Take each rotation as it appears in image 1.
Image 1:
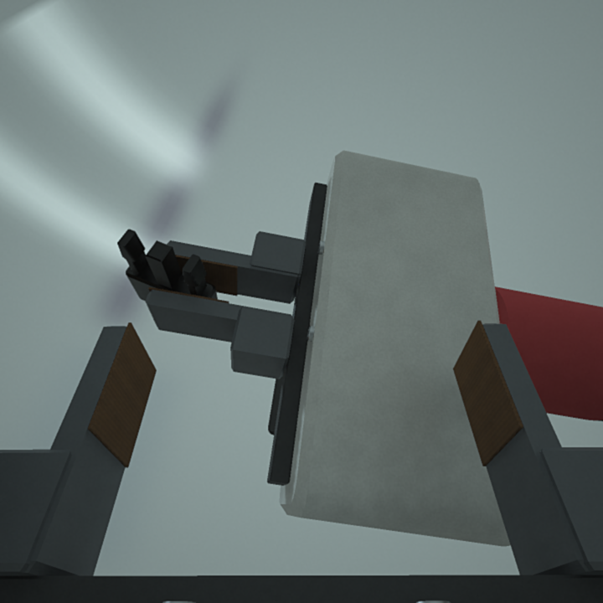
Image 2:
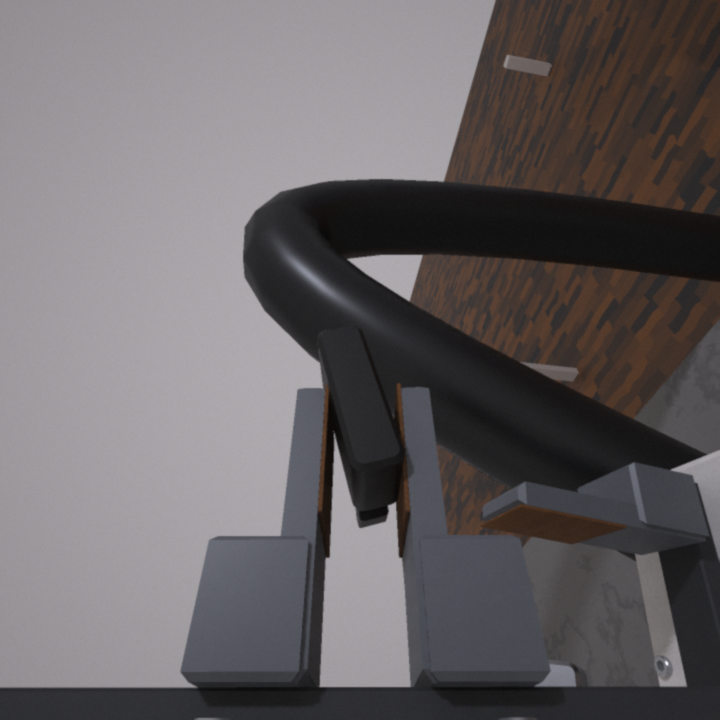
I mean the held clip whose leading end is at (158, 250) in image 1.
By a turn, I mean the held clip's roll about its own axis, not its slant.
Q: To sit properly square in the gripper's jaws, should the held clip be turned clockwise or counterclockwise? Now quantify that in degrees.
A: Counterclockwise, 14 deg
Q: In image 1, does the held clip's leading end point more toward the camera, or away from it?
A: Toward
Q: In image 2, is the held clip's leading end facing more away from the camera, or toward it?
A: Away
